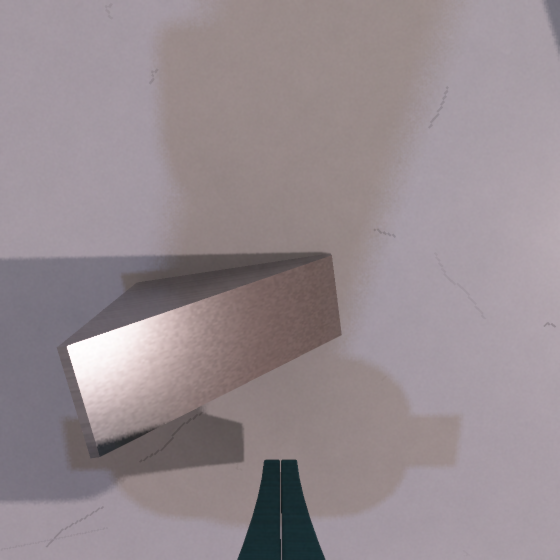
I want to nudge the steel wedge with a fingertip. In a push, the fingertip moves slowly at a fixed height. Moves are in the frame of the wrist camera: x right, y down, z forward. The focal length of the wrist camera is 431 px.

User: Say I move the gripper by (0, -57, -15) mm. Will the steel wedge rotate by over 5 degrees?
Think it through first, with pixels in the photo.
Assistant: The push goes from (280, 478) to (280, 291).
In the photo, it goes mostly up.
The center of mass is at (203, 331).
The push's line passes right of the center of mass.
Pushing up, right of the center of mass, turns it counterclockwise.
Answer: Yes
